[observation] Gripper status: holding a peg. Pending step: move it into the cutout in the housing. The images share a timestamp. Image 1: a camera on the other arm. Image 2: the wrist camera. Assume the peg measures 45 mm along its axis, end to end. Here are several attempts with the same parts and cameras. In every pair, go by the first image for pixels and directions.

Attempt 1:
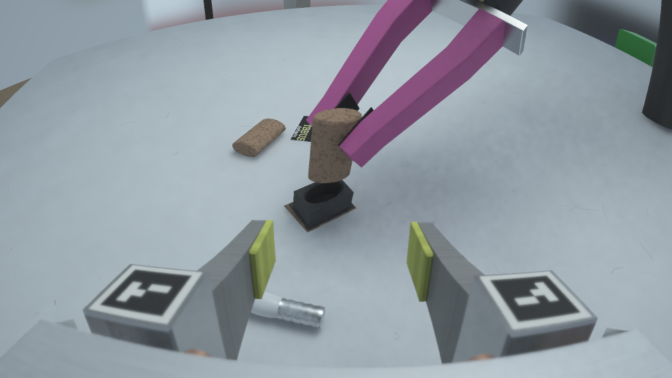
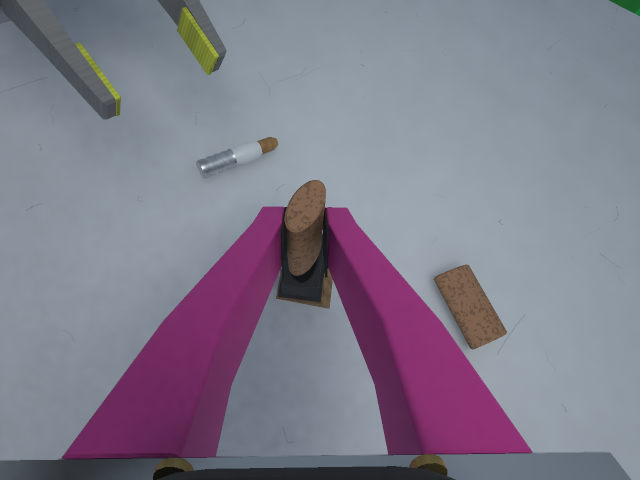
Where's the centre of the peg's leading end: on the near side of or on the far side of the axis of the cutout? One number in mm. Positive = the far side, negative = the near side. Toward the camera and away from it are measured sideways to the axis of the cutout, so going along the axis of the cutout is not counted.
+2.7
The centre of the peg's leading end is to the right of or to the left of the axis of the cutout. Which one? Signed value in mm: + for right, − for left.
+1.7
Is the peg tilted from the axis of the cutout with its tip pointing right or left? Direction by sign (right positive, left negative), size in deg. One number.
0
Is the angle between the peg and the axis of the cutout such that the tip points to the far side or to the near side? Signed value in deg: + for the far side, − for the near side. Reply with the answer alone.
0
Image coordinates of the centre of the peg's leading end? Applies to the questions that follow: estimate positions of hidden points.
(329, 175)
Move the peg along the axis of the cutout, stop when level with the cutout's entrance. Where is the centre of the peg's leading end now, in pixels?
(327, 188)

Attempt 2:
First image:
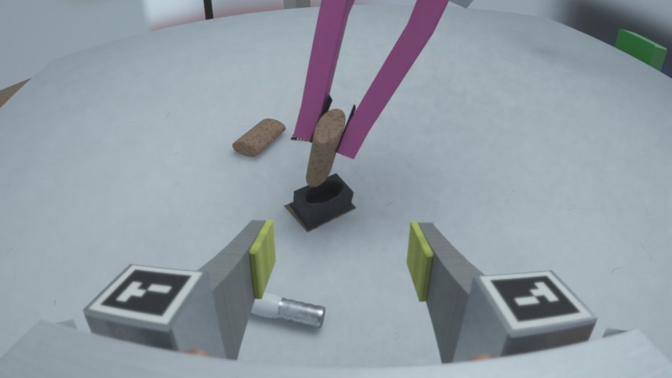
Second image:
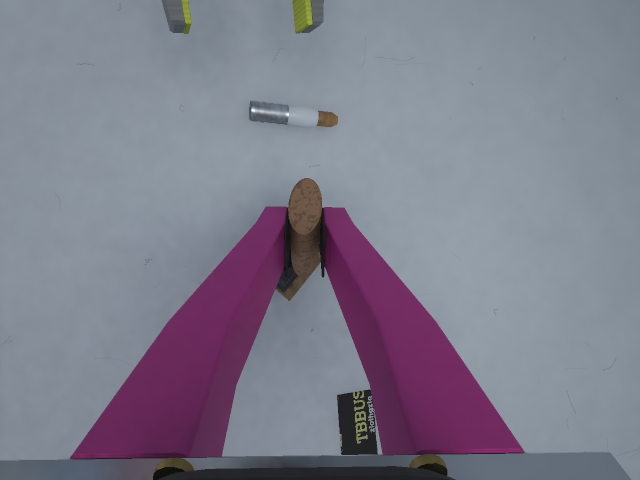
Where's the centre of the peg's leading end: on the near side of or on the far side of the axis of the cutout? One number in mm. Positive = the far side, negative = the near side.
+6.2
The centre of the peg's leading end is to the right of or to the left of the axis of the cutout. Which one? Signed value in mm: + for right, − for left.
-4.6
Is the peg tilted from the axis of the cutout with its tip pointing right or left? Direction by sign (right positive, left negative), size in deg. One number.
-4
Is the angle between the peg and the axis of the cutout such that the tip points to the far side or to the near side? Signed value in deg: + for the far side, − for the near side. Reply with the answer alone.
+14
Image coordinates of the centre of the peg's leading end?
(319, 170)
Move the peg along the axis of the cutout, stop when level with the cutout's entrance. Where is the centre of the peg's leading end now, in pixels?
(317, 183)

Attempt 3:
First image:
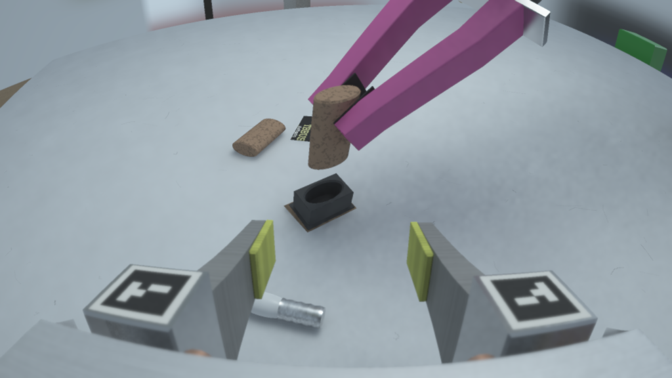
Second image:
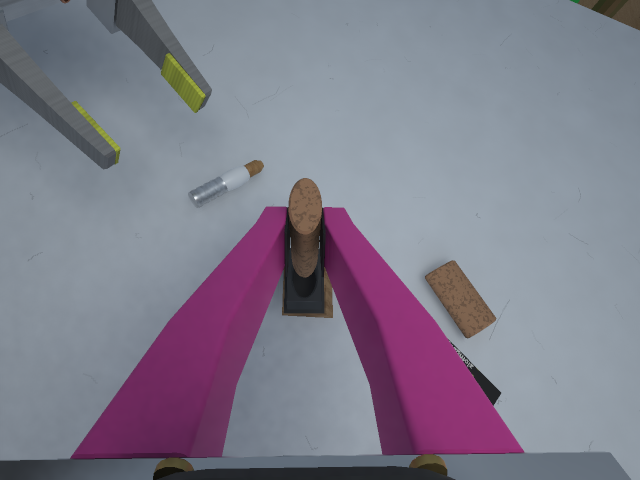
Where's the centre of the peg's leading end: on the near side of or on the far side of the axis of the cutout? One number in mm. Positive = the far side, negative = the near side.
0.0
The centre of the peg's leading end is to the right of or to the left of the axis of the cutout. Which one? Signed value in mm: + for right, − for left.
0.0
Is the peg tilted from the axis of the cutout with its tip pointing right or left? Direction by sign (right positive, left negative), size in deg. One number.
0
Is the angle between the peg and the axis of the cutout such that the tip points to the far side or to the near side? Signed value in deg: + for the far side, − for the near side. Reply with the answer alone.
0
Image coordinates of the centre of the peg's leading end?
(328, 160)
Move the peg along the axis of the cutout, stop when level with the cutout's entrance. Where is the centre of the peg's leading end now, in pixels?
(324, 191)

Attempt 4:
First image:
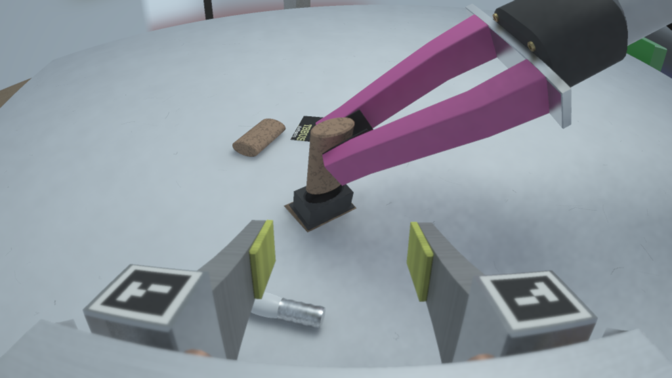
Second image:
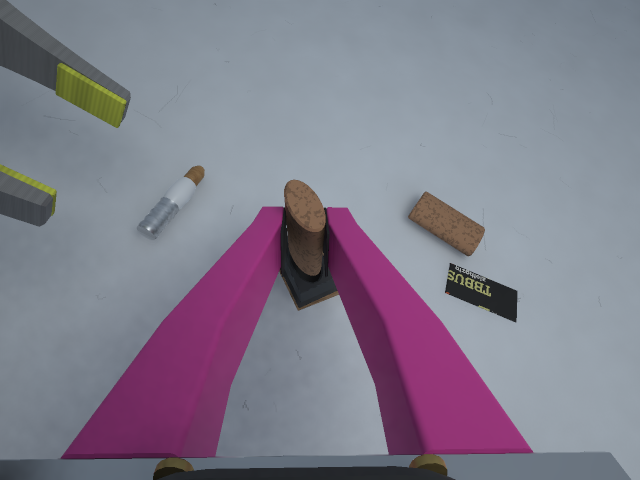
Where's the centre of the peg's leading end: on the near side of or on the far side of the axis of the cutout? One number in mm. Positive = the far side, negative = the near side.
+0.1
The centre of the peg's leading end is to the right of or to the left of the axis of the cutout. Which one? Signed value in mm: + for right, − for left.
+0.1
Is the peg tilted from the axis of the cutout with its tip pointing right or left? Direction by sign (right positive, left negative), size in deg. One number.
0
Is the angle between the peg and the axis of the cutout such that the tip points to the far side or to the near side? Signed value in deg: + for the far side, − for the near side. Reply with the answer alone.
0
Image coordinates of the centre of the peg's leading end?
(325, 184)
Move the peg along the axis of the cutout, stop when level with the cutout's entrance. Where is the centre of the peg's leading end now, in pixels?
(324, 191)

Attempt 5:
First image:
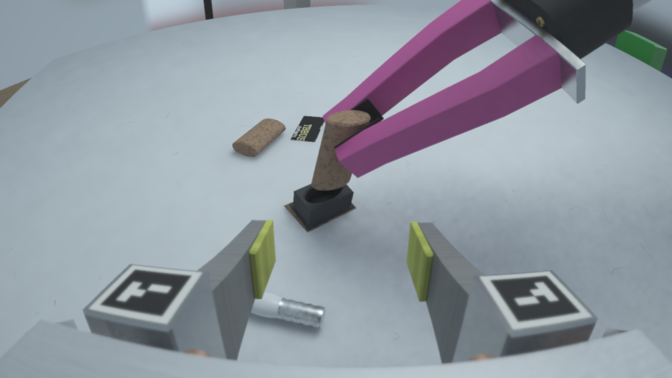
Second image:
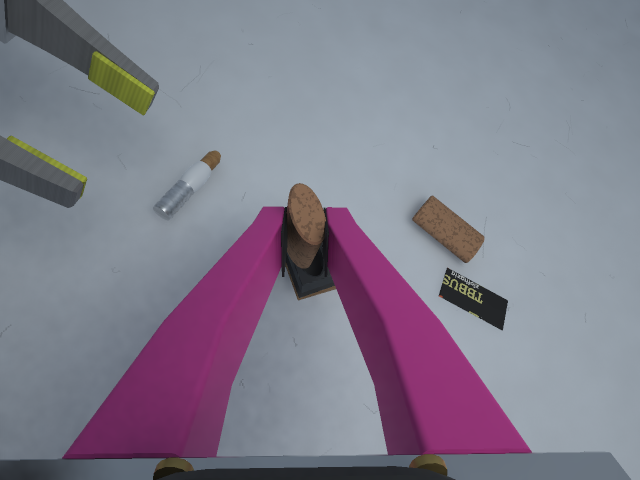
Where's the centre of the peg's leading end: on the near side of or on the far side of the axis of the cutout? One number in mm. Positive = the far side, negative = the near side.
-5.3
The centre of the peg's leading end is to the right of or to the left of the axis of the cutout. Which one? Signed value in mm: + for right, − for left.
+3.2
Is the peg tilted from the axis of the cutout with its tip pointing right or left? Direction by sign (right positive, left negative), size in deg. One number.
-5
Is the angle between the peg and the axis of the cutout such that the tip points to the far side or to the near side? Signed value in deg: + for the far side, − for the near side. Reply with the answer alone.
-6
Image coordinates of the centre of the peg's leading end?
(330, 182)
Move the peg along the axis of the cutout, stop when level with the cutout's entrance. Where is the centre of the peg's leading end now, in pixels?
(328, 198)

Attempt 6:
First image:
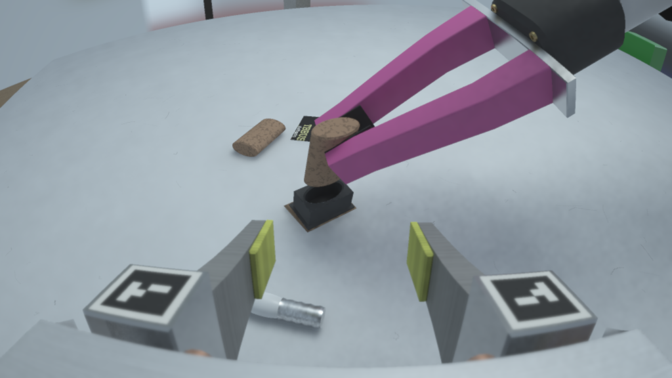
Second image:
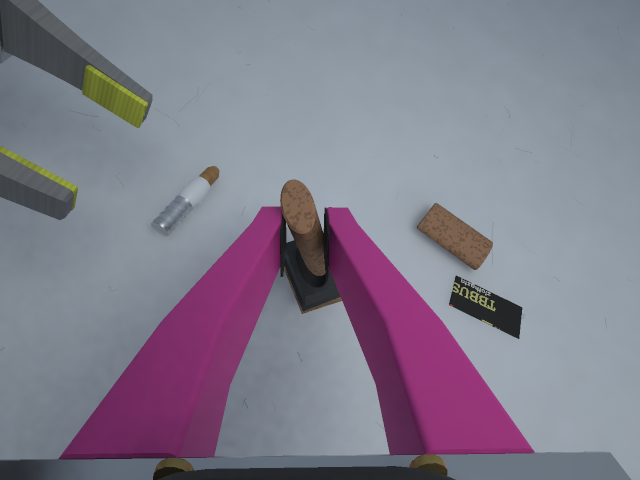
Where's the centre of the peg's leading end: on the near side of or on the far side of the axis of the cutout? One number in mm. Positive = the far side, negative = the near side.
+1.6
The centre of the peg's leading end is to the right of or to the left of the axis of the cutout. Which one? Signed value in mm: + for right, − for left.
-1.2
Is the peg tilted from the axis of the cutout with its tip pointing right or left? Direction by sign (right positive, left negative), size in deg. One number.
-3
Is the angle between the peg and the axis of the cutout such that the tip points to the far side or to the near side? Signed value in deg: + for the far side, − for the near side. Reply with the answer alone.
+10
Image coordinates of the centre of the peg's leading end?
(324, 176)
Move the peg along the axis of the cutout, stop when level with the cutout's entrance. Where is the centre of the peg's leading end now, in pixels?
(322, 189)
